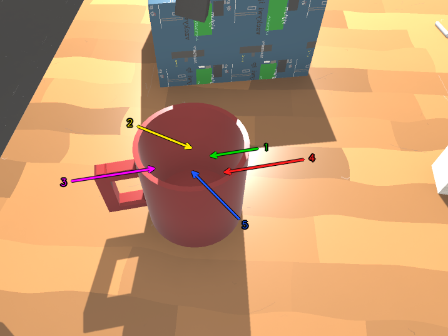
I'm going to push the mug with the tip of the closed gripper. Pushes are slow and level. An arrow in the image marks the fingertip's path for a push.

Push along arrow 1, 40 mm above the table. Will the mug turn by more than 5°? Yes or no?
Yes
